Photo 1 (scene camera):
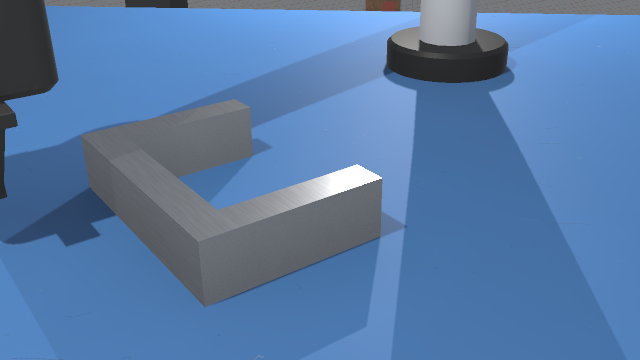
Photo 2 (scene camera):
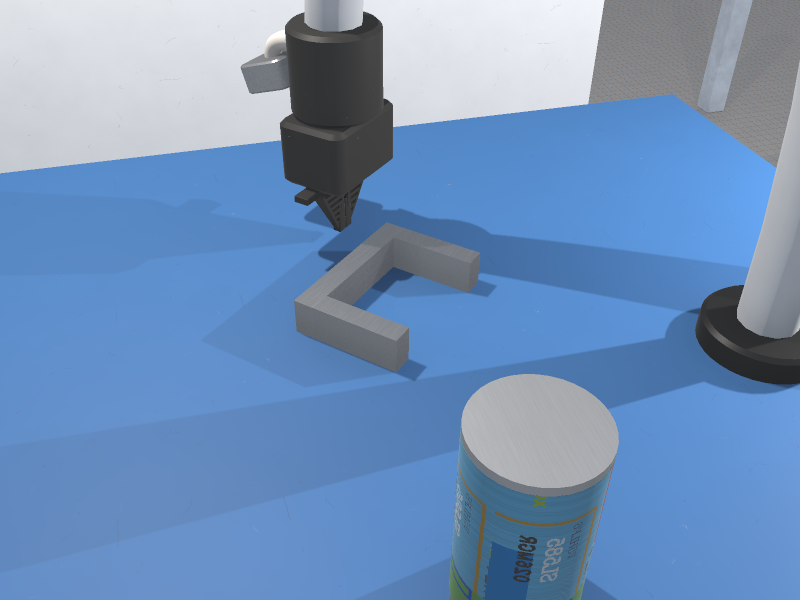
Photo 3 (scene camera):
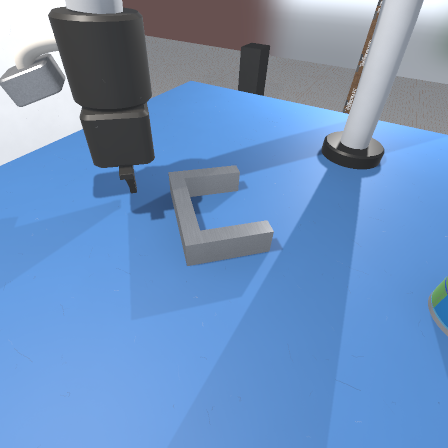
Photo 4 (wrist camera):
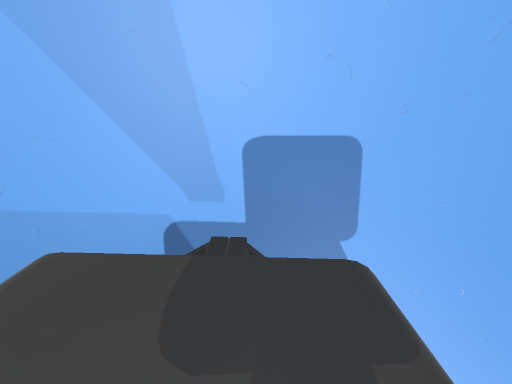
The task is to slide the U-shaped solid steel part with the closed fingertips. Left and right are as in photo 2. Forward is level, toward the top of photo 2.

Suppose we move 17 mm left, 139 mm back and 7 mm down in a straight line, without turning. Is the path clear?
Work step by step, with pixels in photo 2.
Path of the gripper's tip: (342, 226) to (307, 338)
Height above the table: 11 mm to 4 mm
After 96 mm, a finger hits the U-shaped solid steel part at (307, 289).
Answer: No.
